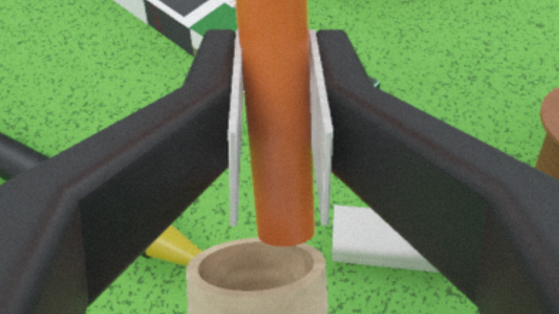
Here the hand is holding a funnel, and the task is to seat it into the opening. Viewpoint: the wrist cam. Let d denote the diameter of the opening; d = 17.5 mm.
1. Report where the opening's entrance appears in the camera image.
(255, 264)
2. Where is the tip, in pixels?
(286, 232)
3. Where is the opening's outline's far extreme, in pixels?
(256, 241)
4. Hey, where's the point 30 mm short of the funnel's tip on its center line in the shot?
(273, 42)
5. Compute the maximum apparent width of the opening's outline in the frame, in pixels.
116 px
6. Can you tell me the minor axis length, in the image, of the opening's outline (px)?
49 px
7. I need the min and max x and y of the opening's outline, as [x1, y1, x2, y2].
[197, 241, 313, 291]
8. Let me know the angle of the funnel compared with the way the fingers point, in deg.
106°
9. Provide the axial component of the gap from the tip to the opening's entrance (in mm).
3.1 mm
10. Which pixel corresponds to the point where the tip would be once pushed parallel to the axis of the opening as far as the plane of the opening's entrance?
(287, 252)
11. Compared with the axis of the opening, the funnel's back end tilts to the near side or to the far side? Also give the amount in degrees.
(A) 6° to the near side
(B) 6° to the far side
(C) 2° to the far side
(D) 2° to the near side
A
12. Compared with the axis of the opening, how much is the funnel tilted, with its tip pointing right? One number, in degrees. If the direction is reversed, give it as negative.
1
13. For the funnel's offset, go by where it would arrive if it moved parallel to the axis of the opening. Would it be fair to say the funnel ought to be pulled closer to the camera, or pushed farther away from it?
pulled
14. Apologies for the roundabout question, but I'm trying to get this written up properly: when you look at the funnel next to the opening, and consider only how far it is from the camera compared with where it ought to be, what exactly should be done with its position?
Move it closer to the camera
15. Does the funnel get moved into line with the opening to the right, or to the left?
left
